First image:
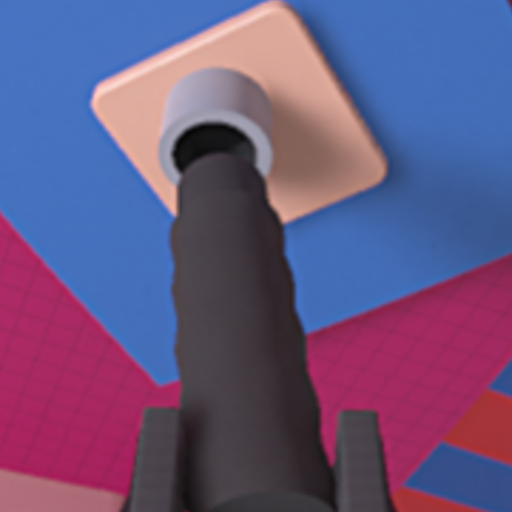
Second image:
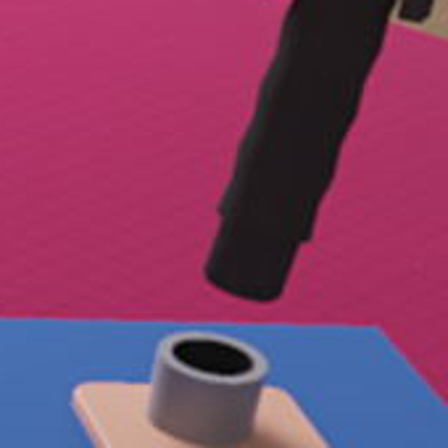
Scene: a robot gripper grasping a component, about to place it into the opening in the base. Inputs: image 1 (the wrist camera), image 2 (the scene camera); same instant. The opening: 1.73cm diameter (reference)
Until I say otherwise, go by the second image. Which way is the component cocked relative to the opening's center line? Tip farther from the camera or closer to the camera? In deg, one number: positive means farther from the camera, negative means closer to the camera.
-3
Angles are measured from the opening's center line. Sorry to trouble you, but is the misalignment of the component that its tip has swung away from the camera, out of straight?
No
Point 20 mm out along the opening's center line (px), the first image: (209, 221)
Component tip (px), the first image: (221, 190)
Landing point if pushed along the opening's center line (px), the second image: (226, 351)
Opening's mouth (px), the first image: (214, 156)
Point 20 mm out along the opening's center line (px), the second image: (231, 271)
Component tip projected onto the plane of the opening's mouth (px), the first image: (224, 140)
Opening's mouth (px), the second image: (212, 357)
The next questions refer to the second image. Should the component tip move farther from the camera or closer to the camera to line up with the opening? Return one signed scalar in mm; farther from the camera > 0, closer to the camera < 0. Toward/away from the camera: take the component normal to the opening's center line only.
-4
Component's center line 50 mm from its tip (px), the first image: (245, 386)
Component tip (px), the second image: (241, 284)
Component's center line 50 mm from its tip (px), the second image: (322, 61)
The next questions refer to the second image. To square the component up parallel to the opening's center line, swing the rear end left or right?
Left
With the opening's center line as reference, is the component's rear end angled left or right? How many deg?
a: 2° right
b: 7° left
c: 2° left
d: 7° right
d
